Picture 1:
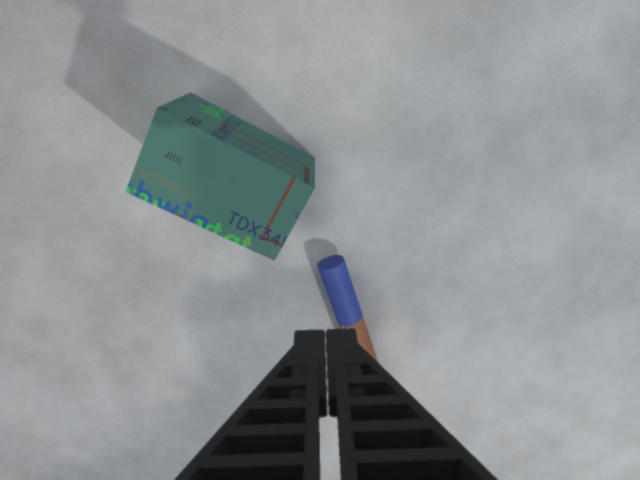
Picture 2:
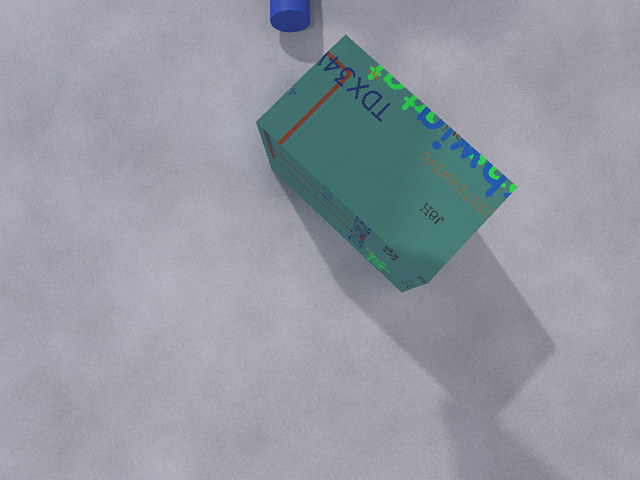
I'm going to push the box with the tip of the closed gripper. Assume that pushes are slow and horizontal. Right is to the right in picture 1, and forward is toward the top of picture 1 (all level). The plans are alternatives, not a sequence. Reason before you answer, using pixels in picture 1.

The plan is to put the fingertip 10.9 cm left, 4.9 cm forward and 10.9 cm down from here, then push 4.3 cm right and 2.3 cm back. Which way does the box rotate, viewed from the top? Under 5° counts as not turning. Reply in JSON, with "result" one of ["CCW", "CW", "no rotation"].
Center of mass: (230, 172)
Path: (94, 116) to (189, 162)
Looking along the push, its line passes 0.9 cm right of the center of mass.
Pushing on the right turns it counterclockwise.
Answer: {"result": "CCW"}

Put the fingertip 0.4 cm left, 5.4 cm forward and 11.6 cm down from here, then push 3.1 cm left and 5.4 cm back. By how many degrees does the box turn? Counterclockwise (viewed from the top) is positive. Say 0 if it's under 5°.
Center of mass: (230, 172)
Path: (312, 102) to (256, 207)
Looking along the push, its line passes 2.0 cm left of the center of mass.
Pushing on the left turns it clockwise.
Answer: -31

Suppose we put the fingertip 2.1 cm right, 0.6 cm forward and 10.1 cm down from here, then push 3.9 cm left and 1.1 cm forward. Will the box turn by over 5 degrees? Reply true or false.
Center of mass: (230, 172)
Path: (362, 204) to (284, 184)
The line of the push goes through the center of mass.
That leaves almost no lever to turn it.
Answer: false

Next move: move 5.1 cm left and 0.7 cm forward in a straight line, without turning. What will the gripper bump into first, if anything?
Path of the gripper's tip: (325, 338) to (153, 320)
Height above the table: 12.3 cm to 12.3 cm
Nothing is in the way.
Answer: Nothing

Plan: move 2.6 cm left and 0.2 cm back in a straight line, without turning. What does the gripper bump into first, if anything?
Path of the gripper's tip: (325, 338) to (240, 344)
Height above the table: 12.3 cm to 12.3 cm
Nothing is in the way.
Answer: Nothing
